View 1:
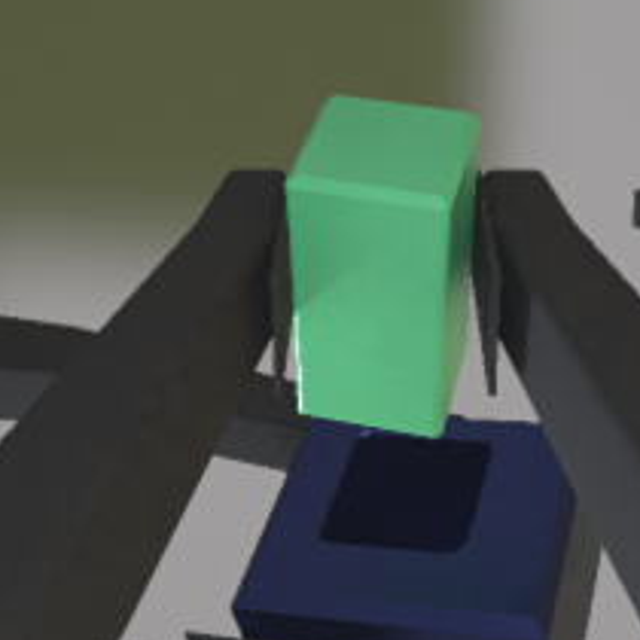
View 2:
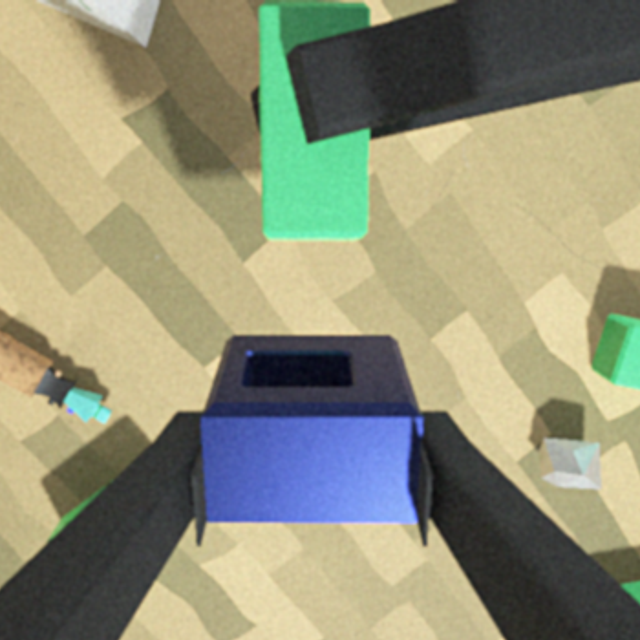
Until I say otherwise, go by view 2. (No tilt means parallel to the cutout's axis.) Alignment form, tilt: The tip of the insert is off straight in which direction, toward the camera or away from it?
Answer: The tip is off straight by 11.9° toward the camera.

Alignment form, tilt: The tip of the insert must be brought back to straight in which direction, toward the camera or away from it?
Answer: The tip must be brought back 11.9° away from the camera.

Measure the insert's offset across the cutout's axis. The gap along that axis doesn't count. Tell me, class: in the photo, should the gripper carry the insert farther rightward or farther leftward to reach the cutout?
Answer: It should carry it farther leftward.

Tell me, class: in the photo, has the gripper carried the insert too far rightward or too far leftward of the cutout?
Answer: It has carried it too far rightward.

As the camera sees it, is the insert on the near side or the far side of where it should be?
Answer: the far side

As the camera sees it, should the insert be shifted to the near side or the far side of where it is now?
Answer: the near side
